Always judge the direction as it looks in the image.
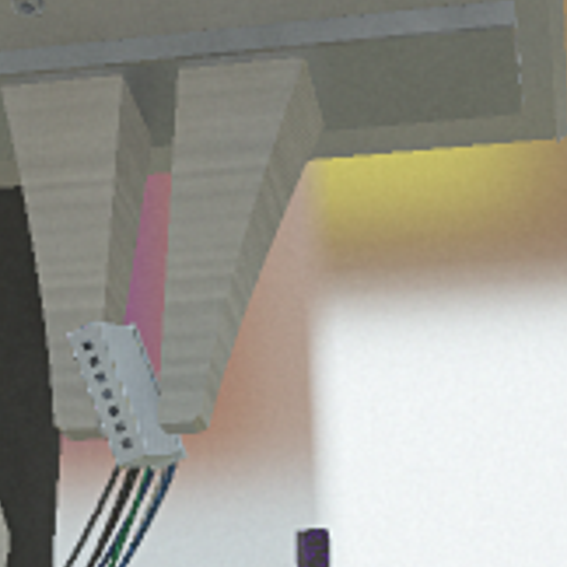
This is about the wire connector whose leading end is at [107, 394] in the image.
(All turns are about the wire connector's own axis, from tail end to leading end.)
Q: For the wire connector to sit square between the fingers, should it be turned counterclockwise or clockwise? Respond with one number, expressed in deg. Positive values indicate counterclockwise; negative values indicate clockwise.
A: -19
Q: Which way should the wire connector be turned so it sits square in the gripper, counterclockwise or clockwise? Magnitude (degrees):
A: 19 degrees clockwise
